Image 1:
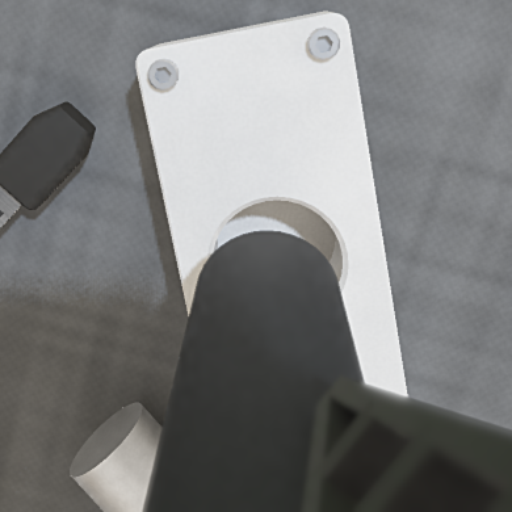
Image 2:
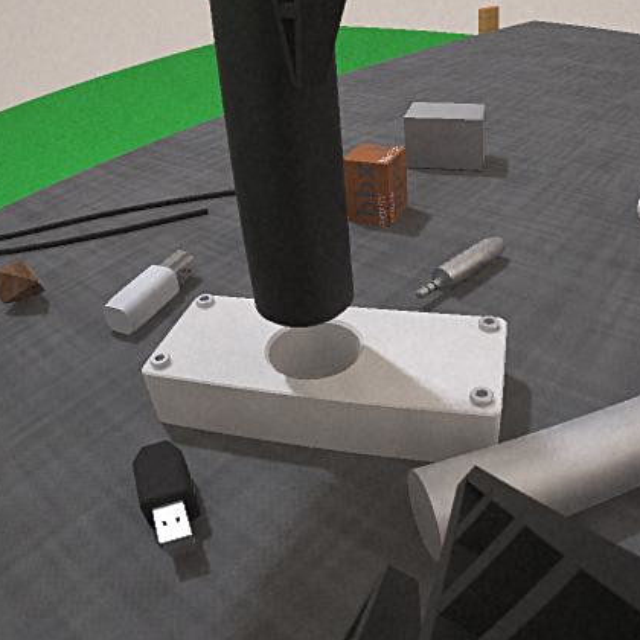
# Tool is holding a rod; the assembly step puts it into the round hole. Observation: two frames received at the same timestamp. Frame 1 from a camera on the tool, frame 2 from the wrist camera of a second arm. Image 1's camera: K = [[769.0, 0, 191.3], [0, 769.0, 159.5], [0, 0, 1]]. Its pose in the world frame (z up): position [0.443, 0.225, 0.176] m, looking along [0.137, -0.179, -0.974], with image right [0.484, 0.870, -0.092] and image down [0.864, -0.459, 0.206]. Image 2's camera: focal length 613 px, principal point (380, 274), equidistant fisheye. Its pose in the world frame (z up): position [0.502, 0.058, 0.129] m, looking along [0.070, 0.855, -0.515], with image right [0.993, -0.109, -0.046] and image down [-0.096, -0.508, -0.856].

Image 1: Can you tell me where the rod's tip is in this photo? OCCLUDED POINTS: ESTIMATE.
(267, 296)
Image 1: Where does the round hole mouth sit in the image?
(277, 264)
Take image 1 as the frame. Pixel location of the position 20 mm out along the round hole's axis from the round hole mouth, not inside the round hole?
(278, 301)
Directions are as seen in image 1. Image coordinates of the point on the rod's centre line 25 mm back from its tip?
(268, 357)
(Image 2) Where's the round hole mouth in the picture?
(314, 346)
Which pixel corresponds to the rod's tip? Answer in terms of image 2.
(305, 301)
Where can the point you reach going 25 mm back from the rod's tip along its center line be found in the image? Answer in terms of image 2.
(294, 220)
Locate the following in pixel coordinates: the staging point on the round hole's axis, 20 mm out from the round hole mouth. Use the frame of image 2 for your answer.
(306, 289)
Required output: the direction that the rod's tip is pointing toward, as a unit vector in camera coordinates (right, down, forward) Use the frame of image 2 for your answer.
[0.05, 0.86, 0.51]
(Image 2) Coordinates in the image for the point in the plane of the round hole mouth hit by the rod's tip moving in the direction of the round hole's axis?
(311, 351)
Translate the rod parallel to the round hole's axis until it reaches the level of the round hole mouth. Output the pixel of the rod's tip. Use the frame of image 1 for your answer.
(267, 266)
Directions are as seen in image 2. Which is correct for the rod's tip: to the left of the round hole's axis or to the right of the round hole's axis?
left
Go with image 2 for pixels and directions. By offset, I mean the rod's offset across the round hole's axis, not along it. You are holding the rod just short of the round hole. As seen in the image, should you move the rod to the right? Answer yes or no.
Yes
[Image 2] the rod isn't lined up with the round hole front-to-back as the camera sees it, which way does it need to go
back, away from the camera
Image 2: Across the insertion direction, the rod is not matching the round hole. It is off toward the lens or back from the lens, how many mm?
Toward the lens, 2.0 mm.
